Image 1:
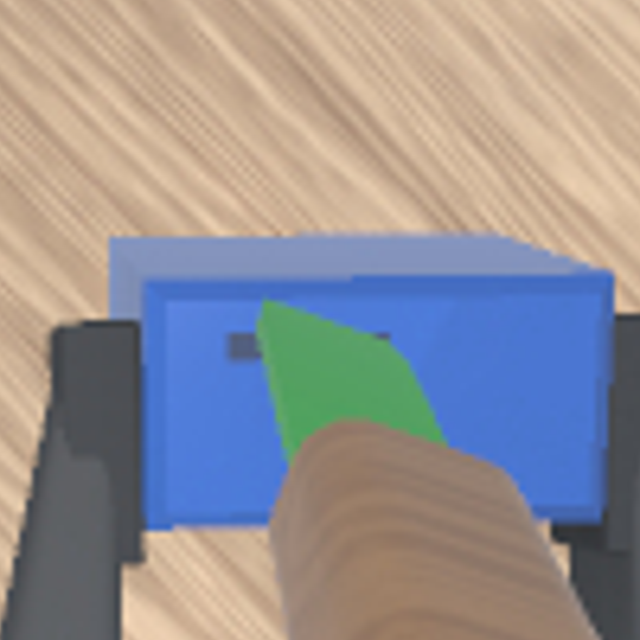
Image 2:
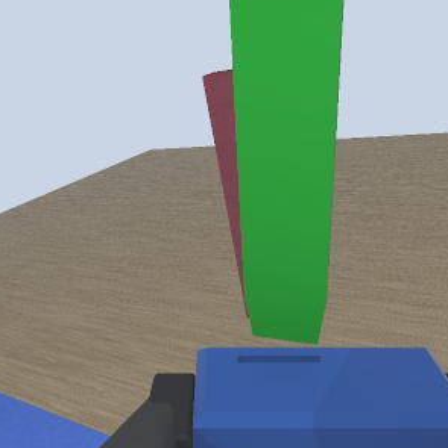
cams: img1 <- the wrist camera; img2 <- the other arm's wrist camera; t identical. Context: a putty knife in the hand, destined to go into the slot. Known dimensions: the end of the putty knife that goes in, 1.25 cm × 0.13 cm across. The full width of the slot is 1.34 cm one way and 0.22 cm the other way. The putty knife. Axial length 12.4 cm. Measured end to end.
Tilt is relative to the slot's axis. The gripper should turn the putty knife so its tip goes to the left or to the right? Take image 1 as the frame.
So the tip goes to the left.
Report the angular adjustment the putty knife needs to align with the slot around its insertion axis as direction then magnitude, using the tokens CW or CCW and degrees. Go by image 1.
CCW 20
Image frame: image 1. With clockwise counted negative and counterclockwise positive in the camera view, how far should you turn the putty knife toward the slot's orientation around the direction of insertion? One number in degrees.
+20°
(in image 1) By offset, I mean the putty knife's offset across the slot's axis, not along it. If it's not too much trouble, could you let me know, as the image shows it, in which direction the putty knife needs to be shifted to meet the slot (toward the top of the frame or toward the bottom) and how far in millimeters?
Toward the bottom of the frame, 2.2 mm
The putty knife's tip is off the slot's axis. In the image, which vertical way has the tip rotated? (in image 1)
Up
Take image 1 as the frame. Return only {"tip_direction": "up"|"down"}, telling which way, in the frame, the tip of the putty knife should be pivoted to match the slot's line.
{"tip_direction": "down"}
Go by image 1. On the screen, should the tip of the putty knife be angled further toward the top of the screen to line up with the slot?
No
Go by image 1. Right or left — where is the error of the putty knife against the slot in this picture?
Right
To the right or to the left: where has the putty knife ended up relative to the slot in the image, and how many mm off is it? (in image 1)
To the right, 0.9 mm
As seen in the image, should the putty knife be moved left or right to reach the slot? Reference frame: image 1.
Left
